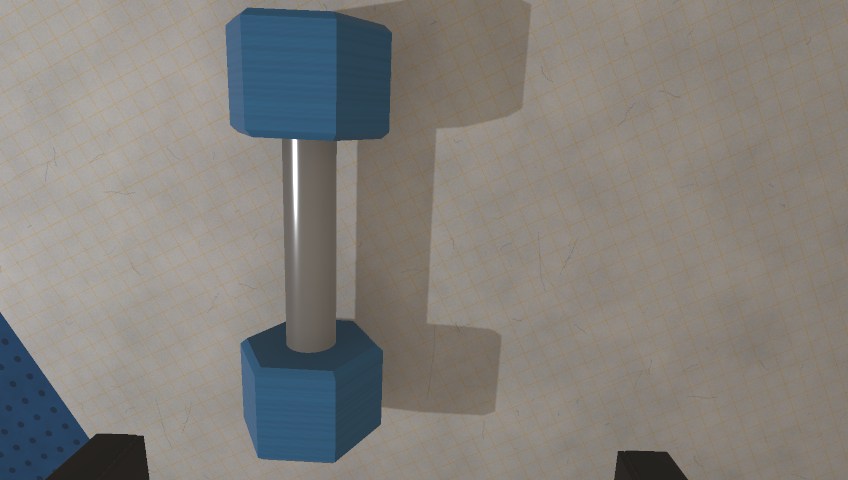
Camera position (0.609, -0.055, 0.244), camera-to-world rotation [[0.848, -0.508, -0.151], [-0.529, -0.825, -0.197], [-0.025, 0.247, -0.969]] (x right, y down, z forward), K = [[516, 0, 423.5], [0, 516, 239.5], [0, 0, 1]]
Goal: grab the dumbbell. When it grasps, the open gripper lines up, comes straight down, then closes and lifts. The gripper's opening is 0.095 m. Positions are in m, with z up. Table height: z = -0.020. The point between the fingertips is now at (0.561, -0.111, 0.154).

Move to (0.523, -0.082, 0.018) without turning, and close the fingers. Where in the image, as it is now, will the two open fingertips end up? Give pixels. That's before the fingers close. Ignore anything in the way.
(206, 258) and (412, 263)

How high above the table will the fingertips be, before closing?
0.038 m

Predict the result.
It slips out of the fingers as they lift.
